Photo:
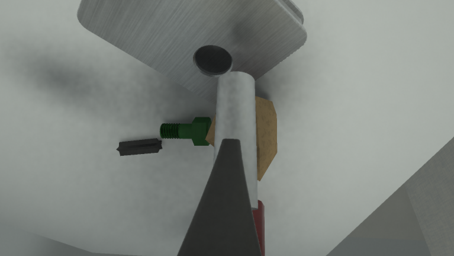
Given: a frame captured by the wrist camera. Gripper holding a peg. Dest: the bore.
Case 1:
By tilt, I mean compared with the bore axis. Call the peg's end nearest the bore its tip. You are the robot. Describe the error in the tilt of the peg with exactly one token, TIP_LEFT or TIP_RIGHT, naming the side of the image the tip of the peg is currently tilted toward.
TIP_LEFT
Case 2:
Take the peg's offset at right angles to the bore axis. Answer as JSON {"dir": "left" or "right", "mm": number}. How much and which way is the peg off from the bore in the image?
{"dir": "right", "mm": 12}
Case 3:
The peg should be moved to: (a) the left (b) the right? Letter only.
a
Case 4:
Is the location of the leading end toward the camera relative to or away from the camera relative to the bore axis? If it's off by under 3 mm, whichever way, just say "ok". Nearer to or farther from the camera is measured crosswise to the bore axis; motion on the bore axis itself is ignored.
toward
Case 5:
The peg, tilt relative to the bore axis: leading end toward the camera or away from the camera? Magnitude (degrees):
toward, 12°
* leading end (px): (236, 82)
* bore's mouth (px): (213, 62)
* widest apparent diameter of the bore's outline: 38 px
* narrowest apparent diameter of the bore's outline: 29 px
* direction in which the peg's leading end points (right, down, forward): [0.02, -0.90, 0.44]
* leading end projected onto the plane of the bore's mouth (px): (238, 53)
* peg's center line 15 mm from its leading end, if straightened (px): (233, 109)
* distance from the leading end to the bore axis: 14 mm
